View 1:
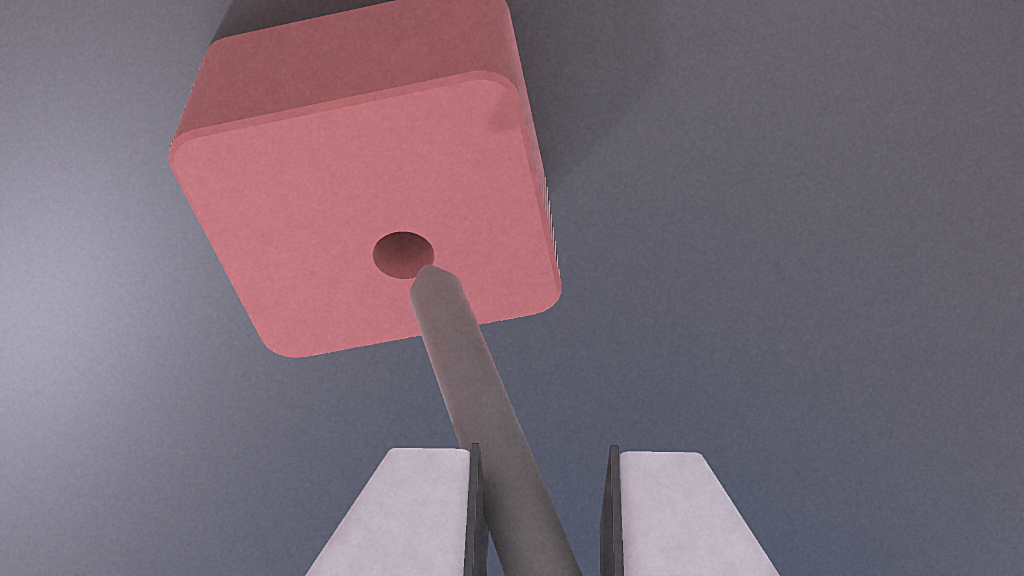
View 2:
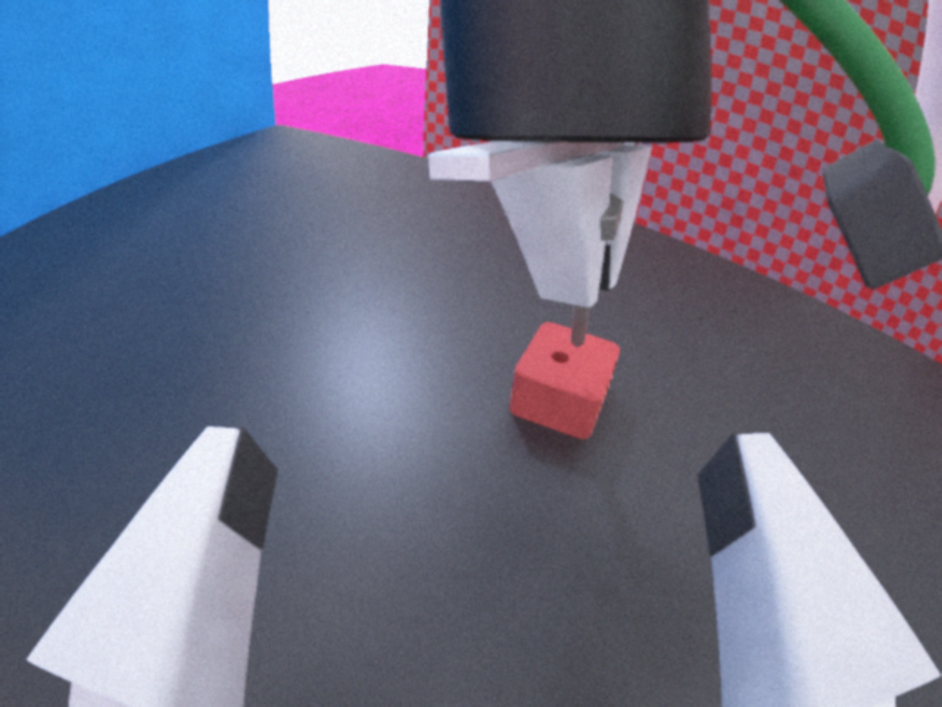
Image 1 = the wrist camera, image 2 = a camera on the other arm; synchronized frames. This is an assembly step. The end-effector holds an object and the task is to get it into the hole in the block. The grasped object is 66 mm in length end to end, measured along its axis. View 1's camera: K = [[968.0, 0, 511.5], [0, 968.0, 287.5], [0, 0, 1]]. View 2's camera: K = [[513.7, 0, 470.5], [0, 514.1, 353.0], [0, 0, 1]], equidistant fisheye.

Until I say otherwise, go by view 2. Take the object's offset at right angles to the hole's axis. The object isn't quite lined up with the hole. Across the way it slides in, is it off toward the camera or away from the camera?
toward

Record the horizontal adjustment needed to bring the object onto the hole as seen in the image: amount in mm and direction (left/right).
6 mm left

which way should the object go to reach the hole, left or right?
left

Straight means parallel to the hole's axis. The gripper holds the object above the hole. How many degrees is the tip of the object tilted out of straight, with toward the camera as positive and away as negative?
-13°

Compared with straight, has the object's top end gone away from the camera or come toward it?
Toward

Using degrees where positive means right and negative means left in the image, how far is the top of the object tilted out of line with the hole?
-4°

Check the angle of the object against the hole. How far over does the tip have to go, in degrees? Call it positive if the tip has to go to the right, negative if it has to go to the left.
-4°
